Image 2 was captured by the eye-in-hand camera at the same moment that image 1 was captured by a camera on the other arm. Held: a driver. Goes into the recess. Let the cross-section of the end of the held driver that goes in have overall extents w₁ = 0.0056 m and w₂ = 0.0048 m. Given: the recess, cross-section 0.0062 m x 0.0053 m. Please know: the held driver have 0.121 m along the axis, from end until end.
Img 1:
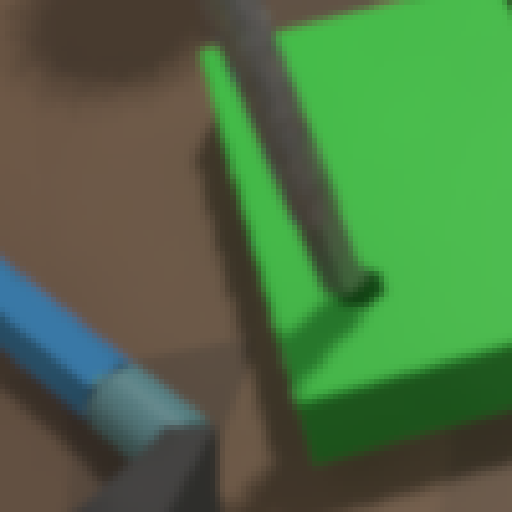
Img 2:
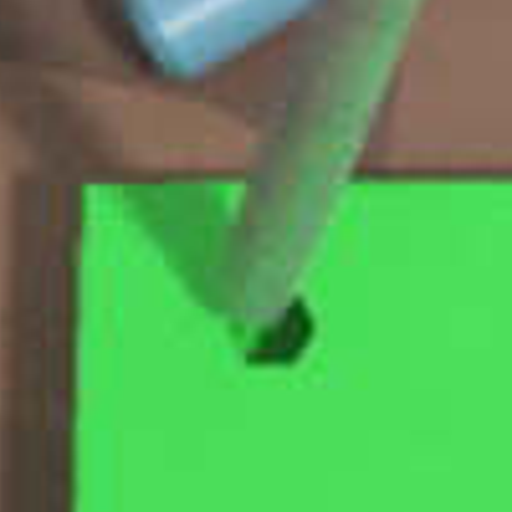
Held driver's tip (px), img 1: (343, 281)
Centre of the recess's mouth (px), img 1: (359, 287)
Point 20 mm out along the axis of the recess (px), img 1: (337, 163)
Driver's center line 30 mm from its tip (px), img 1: (250, 50)
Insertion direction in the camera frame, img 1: [0.08, 0.64, 0.77]
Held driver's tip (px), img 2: (254, 290)
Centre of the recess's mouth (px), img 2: (271, 327)
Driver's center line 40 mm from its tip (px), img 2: (353, 30)
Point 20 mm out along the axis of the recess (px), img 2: (243, 249)
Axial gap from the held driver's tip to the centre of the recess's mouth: 3 mm
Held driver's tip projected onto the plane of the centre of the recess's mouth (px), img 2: (258, 301)
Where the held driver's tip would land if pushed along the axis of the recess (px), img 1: (346, 298)
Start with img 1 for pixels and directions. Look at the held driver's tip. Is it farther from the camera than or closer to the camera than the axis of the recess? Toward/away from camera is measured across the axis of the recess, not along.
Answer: Closer
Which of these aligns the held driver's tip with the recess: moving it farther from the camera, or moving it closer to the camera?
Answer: Farther
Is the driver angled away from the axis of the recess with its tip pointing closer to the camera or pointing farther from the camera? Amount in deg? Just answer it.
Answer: Closer, 12.0°
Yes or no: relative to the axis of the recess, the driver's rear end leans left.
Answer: Yes
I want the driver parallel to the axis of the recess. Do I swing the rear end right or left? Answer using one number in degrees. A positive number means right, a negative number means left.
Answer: 8.7
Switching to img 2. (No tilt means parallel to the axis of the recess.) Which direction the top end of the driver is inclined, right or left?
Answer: It is inclined to the right.
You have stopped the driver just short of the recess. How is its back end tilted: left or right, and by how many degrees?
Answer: Right, 12.7°
